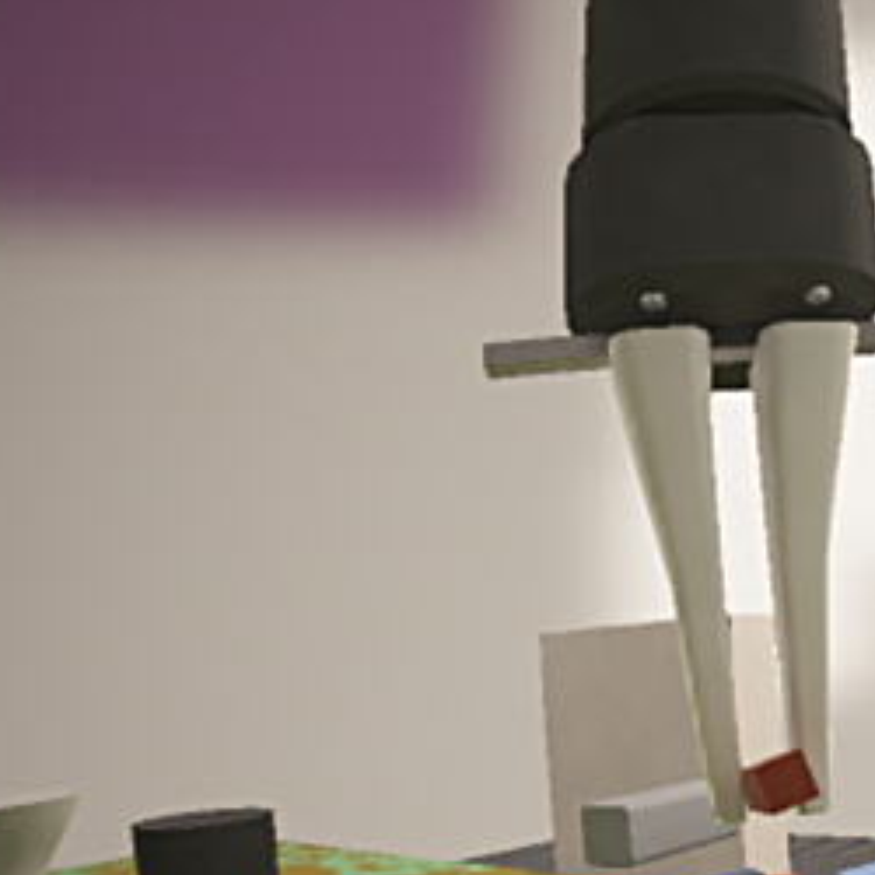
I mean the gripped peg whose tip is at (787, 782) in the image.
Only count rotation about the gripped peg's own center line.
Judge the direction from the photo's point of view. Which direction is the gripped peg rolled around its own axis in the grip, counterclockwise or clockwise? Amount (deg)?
counterclockwise, 17°

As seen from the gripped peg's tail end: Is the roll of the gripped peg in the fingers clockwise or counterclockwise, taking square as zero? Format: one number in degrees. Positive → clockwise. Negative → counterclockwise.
17

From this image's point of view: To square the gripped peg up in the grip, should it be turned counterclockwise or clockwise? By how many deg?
clockwise, 17°

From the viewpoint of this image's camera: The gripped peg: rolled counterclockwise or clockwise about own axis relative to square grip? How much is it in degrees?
counterclockwise, 17°
